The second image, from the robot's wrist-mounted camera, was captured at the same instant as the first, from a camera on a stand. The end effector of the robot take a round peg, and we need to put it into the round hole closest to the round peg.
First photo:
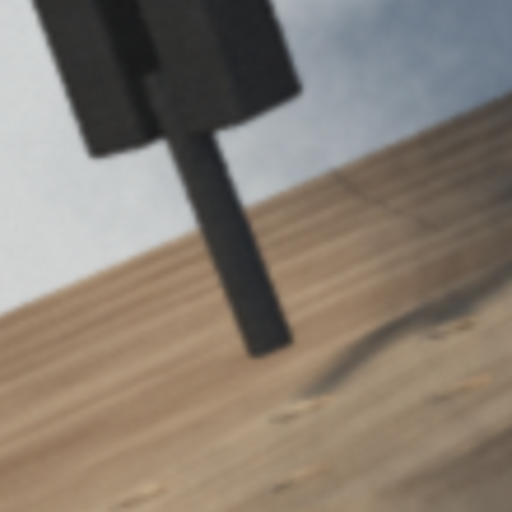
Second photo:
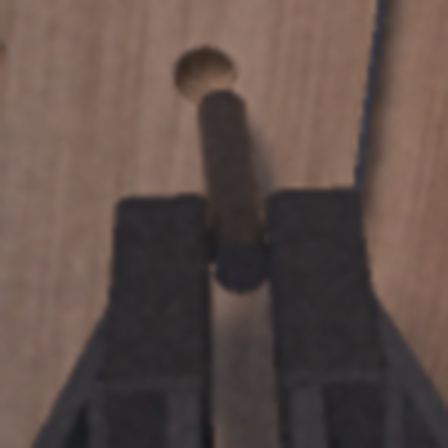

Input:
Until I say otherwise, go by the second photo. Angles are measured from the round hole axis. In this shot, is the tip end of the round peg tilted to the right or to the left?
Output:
It's tilted to the left.

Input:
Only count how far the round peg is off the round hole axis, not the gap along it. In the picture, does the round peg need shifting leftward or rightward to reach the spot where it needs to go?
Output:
It needs shifting leftward.

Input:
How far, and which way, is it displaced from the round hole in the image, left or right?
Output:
1.4 mm right
